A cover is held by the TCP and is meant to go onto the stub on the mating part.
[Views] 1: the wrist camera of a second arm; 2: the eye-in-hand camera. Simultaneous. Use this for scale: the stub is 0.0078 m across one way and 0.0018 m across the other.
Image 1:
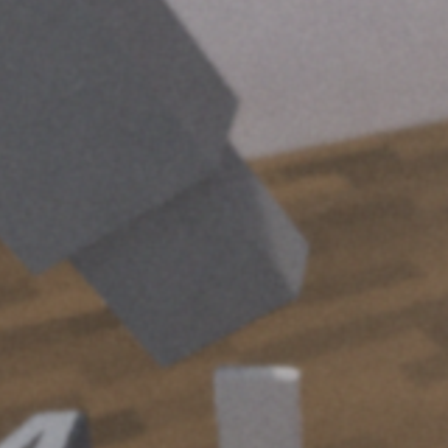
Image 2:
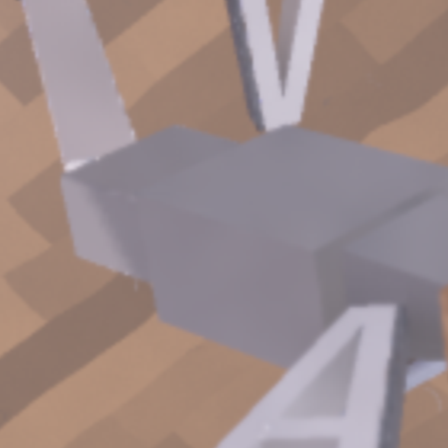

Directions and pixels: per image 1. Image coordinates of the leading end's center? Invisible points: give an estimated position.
(237, 308)
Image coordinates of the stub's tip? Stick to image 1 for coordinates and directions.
(256, 369)
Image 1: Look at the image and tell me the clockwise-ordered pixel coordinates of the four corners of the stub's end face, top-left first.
(219, 365), (293, 368), (292, 373), (218, 370)
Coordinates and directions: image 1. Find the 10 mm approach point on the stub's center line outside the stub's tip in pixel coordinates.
(250, 273)
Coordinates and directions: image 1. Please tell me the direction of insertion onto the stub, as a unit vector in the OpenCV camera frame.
[-0.02, 0.81, 0.58]
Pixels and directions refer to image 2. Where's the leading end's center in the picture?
(126, 189)
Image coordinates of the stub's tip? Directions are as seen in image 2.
(104, 166)
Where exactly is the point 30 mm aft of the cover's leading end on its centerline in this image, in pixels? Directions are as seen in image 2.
(348, 259)
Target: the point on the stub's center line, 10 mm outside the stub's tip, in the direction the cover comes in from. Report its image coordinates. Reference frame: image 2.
(117, 205)
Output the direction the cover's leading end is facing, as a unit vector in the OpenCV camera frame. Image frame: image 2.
[-0.81, -0.25, 0.53]
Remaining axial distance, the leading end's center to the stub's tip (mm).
6.4 mm
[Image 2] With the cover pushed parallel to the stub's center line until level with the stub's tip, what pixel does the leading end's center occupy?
(118, 164)
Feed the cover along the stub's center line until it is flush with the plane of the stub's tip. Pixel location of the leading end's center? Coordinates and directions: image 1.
(241, 368)
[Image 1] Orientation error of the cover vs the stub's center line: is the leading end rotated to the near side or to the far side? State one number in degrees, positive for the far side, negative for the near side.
-5
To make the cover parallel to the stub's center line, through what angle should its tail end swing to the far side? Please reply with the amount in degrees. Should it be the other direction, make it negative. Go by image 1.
-5
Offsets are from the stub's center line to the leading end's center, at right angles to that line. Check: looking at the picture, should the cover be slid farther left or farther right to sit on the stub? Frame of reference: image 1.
Farther right
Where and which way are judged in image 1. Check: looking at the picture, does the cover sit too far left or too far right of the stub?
Too far left
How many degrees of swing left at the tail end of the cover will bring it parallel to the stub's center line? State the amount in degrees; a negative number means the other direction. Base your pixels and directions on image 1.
-33
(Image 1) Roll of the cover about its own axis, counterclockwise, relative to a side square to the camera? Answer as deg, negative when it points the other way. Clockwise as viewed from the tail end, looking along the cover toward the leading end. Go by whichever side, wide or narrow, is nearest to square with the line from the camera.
-26
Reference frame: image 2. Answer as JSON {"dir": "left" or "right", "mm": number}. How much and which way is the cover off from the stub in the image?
{"dir": "right", "mm": 1.4}
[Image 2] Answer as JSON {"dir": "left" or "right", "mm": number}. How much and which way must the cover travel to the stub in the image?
{"dir": "left", "mm": 1.4}
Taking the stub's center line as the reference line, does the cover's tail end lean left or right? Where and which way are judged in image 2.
right
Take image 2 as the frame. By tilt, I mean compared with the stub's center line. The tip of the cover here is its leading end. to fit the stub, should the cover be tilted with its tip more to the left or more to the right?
right
